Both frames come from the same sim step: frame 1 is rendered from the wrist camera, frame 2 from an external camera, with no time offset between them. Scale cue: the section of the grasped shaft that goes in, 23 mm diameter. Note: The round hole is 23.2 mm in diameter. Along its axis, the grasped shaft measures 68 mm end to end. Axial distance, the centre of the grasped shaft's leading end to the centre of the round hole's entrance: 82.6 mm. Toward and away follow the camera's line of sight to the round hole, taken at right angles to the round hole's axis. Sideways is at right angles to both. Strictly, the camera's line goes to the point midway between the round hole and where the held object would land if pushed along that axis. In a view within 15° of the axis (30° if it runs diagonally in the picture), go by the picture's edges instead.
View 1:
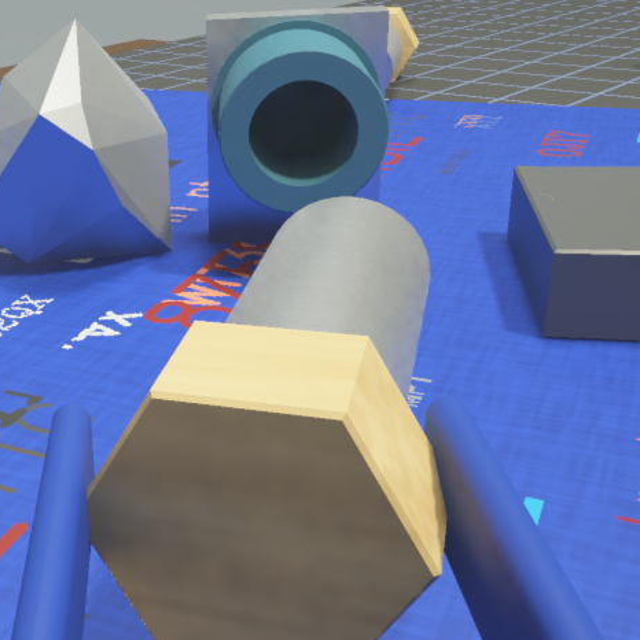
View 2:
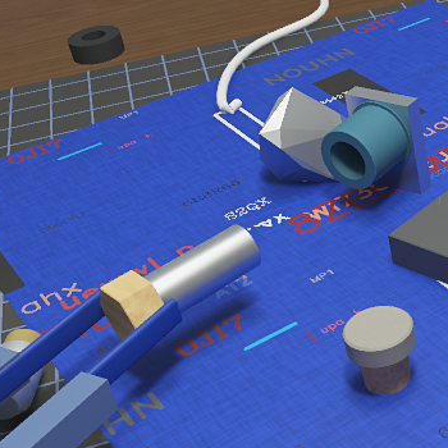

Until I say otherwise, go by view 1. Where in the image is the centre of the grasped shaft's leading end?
[346, 272]

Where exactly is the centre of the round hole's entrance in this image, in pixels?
[303, 134]

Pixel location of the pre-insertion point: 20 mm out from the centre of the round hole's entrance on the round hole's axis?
[309, 157]

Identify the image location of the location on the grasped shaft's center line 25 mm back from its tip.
[319, 344]

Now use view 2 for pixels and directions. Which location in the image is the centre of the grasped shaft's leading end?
[245, 245]

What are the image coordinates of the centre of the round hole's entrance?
[347, 160]

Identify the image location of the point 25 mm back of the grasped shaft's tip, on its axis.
[201, 271]

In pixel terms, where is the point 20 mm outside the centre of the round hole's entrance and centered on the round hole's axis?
[324, 179]

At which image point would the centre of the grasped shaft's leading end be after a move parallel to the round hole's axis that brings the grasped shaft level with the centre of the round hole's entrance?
[349, 162]

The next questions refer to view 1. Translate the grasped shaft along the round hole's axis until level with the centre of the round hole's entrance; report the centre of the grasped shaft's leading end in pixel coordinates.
[307, 138]

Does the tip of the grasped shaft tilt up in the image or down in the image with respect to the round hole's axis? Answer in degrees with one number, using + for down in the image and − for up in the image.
-2

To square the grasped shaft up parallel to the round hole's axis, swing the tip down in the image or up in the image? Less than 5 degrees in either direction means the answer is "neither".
neither

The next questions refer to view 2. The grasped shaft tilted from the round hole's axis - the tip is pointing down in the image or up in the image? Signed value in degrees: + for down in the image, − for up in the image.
8

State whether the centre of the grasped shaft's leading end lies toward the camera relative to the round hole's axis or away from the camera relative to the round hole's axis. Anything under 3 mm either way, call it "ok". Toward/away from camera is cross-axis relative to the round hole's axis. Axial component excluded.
ok
